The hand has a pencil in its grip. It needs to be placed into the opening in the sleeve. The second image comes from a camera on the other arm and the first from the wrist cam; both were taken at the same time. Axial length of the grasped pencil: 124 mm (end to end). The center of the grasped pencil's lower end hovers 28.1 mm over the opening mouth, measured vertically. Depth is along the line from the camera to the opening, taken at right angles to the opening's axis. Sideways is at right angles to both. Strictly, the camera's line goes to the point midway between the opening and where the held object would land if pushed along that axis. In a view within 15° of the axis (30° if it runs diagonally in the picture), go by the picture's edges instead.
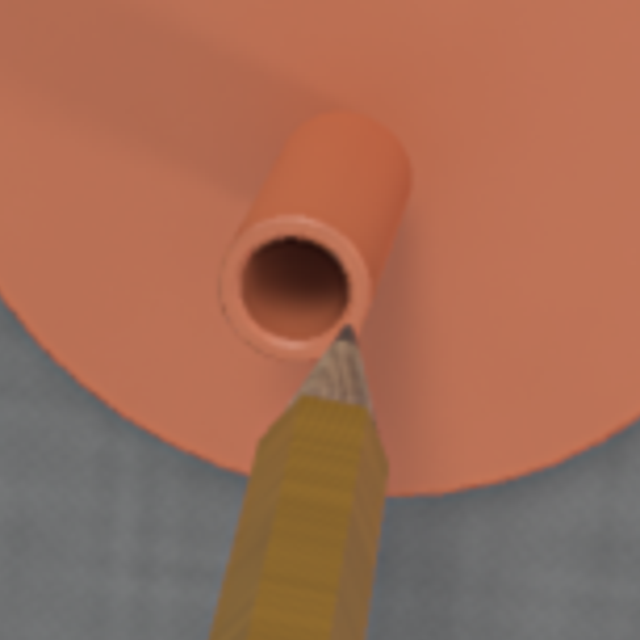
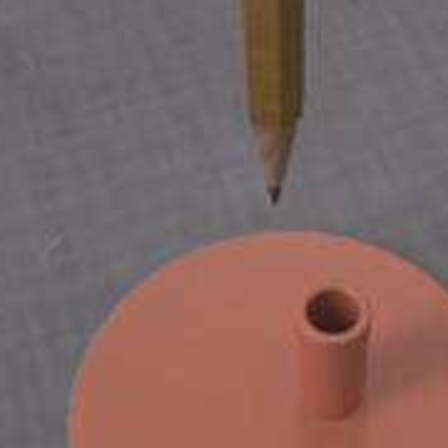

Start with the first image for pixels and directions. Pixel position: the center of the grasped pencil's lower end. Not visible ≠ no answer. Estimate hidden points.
(348, 330)
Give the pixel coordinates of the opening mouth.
(293, 291)
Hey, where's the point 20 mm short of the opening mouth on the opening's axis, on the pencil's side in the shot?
(257, 370)
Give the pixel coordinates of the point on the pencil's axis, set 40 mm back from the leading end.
(302, 566)
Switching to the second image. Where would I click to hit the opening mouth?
(333, 310)
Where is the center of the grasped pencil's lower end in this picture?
(275, 202)
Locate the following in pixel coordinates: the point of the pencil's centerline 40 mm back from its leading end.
(271, 21)
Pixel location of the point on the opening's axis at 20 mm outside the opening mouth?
(334, 253)
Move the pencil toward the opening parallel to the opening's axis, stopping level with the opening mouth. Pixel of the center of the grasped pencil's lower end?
(280, 287)
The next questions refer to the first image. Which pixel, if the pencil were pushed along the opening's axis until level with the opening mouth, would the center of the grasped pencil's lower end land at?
(388, 221)
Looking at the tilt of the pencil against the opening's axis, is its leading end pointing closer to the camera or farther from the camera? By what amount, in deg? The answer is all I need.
closer, 1°
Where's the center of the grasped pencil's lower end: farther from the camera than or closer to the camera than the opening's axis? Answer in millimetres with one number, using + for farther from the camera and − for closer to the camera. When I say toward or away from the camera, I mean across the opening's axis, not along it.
-11
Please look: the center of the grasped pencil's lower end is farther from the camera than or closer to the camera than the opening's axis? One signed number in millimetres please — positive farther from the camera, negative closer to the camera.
-11
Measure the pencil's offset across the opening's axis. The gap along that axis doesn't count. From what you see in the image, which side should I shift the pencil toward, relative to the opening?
The left
